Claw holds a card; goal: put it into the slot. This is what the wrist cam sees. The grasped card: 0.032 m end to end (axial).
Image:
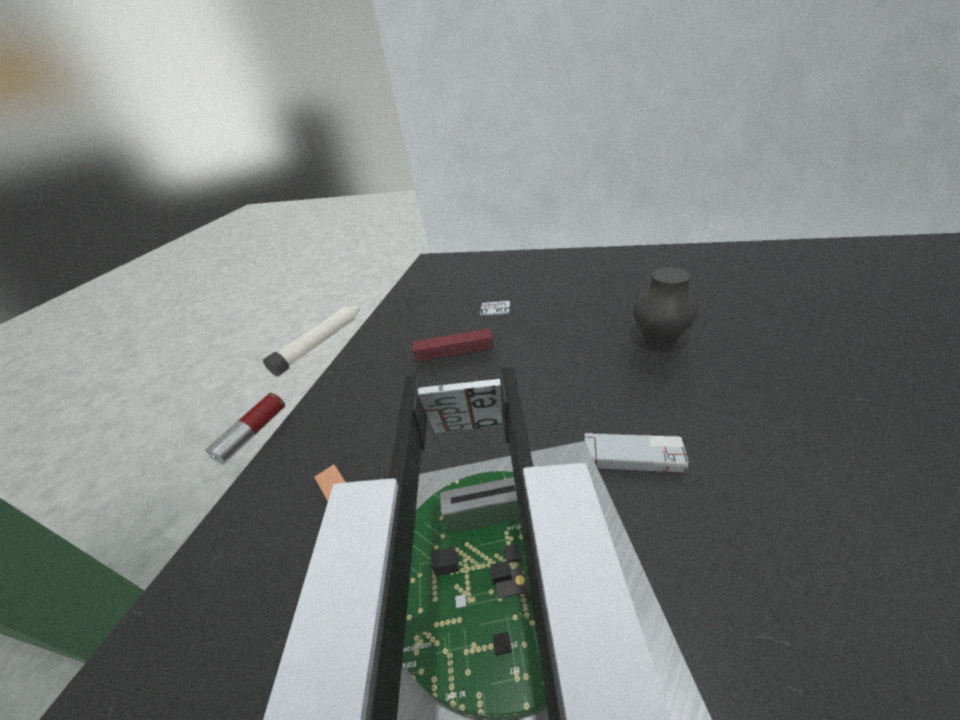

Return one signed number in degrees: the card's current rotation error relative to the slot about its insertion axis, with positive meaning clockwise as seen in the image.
5

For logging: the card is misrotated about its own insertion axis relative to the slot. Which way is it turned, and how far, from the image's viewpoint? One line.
clockwise 5 degrees

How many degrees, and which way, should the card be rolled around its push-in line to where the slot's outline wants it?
5° counterclockwise.

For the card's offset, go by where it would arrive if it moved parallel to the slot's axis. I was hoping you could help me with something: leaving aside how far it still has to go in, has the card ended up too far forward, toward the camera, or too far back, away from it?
back

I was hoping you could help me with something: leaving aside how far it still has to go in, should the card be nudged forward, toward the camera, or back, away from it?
forward

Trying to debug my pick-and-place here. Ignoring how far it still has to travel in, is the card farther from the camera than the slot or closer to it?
Farther

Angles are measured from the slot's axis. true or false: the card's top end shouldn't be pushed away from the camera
false
